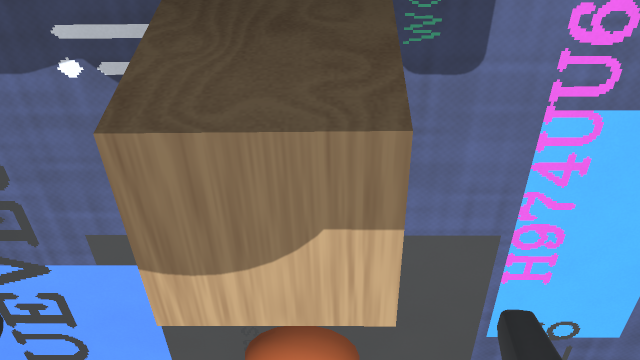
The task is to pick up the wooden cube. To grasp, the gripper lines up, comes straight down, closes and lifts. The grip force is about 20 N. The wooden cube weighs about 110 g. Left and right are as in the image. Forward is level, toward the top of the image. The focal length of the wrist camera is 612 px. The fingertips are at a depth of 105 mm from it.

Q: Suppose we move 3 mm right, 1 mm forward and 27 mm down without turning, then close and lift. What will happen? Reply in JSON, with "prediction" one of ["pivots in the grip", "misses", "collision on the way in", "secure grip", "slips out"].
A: {"prediction": "secure grip"}

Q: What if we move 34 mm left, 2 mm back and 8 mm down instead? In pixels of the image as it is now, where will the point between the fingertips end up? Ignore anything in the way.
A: [67, 286]

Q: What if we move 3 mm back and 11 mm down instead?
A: [254, 278]

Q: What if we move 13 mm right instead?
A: [325, 318]

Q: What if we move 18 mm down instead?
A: [257, 241]

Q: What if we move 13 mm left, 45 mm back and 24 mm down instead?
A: [218, 349]

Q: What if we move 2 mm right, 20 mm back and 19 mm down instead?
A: [272, 299]
